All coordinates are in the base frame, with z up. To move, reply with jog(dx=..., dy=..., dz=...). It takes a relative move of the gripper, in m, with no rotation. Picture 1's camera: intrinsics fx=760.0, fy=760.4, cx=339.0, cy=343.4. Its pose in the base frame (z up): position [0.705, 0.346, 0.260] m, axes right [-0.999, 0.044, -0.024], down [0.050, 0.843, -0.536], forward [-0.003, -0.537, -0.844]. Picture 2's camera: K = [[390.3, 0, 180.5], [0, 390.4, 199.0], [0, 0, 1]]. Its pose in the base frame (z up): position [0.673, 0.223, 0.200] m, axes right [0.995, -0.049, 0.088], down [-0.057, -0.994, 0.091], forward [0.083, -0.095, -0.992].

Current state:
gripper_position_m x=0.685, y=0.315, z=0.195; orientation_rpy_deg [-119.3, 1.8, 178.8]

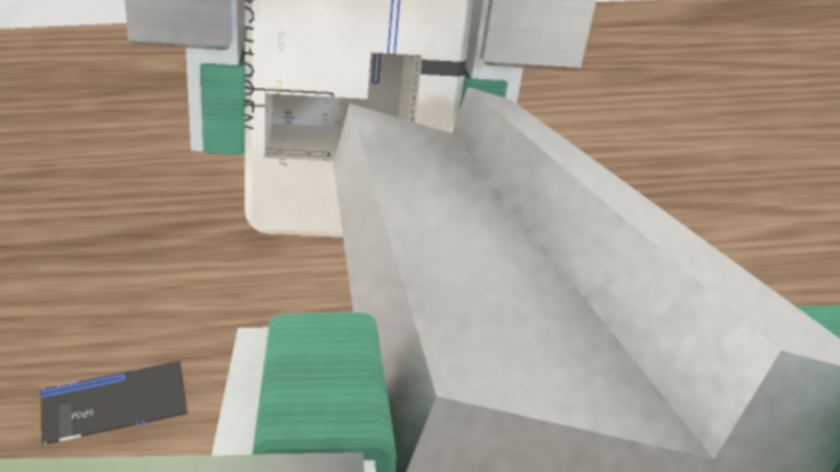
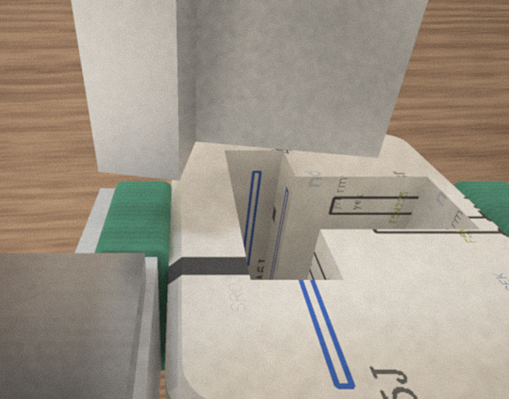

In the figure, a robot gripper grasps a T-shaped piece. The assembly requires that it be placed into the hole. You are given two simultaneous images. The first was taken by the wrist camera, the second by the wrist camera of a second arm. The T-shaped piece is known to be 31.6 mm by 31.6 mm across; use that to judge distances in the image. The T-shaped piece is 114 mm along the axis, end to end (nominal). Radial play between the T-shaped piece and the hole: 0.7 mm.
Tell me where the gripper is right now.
x=0.685, y=0.315, z=0.195

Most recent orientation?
[-119.3, 1.8, 178.8]

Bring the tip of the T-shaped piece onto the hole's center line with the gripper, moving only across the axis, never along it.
jog(dx=0.015, dy=-0.002, dz=0.003)
